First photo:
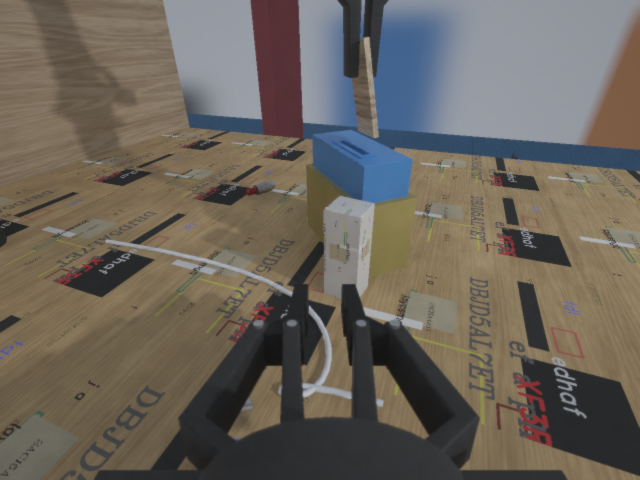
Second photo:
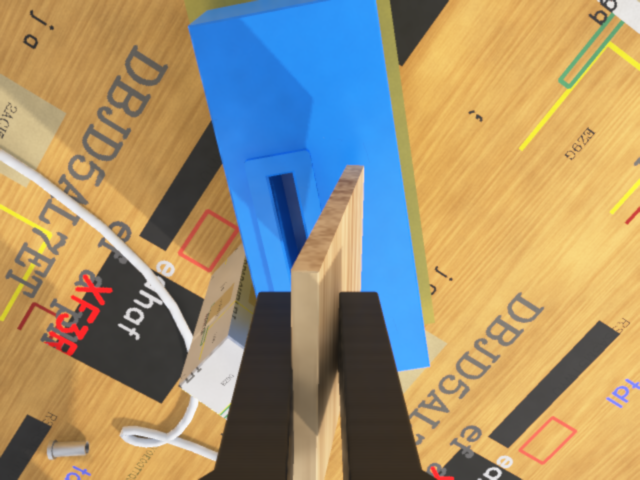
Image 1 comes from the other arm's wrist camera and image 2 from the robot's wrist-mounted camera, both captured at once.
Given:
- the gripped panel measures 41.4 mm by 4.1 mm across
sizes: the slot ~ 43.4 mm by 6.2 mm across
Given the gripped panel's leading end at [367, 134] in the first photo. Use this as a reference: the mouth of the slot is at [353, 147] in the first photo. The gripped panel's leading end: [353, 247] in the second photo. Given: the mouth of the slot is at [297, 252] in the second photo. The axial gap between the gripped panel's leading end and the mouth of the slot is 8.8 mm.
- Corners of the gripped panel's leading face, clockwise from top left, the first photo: [358, 131], [362, 130], [378, 137], [374, 138]
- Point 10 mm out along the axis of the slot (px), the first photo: [354, 135]
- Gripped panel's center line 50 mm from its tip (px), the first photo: [360, 70]
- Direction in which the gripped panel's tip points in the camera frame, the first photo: [0.18, 0.87, 0.47]
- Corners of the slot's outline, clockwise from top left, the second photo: [268, 177], [292, 173], [324, 321], [301, 325]
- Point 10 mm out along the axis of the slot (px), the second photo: [296, 269]
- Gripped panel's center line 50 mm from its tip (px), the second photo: [324, 337]
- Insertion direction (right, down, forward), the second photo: [0.00, -0.40, 0.92]
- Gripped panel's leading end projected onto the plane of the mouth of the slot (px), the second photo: [352, 232]
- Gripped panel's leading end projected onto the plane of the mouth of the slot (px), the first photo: [367, 144]
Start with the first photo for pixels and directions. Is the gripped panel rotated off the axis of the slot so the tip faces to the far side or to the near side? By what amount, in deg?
Near side, 2°
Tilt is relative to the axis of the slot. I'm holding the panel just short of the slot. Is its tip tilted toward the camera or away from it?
Toward the camera.
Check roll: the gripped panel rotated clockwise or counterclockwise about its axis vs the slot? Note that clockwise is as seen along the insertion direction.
Clockwise
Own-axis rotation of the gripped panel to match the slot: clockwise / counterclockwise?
Counterclockwise
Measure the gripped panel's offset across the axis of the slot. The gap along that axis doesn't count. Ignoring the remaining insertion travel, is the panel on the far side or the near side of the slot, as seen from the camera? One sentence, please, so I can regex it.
It is on the far side.
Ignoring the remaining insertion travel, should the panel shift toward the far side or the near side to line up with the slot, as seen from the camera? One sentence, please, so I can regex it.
It should shift toward the near side.
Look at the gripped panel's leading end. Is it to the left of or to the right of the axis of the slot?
Right
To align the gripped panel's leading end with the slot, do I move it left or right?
Left
